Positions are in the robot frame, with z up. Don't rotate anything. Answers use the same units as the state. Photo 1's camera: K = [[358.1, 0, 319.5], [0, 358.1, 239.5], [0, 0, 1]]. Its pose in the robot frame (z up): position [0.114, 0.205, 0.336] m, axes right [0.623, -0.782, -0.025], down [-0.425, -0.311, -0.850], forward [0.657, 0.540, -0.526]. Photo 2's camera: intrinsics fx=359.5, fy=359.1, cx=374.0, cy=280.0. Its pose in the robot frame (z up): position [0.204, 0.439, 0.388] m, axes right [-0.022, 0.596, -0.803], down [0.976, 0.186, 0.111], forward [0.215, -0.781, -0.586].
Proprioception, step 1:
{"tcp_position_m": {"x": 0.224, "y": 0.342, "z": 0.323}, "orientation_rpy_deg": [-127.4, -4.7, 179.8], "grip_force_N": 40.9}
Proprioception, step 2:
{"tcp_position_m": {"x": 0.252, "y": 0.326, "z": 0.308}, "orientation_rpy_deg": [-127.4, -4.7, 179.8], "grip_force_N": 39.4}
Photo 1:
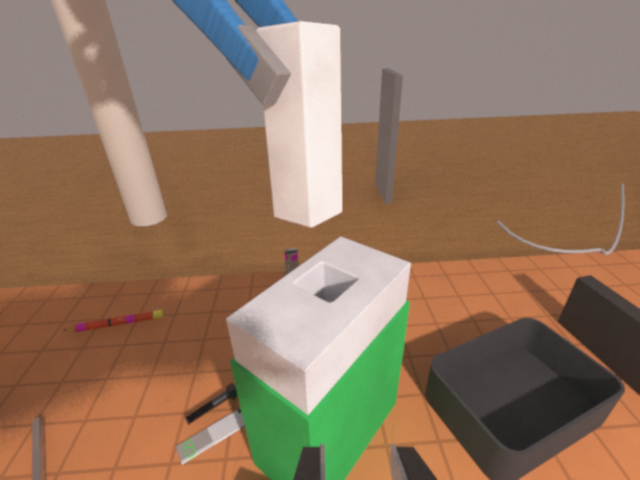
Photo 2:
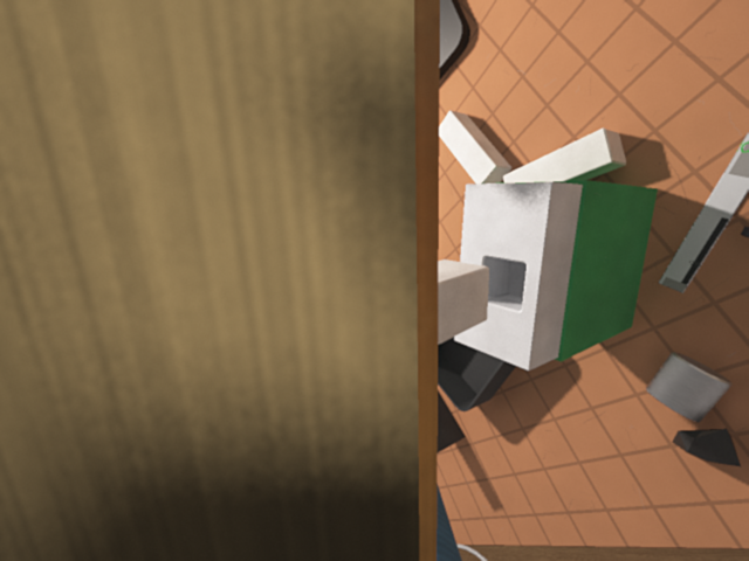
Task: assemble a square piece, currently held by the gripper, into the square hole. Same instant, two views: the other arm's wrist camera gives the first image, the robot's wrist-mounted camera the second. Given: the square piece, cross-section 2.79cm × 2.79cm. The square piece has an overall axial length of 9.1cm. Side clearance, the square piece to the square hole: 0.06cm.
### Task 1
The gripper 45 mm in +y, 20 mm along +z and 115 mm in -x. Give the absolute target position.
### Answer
{"x": 0.137, "y": 0.371, "z": 0.328}
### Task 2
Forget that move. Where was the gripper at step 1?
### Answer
{"x": 0.224, "y": 0.342, "z": 0.323}
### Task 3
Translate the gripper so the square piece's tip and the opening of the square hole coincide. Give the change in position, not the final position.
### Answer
{"x": 0.004, "y": -0.009, "z": -0.044}
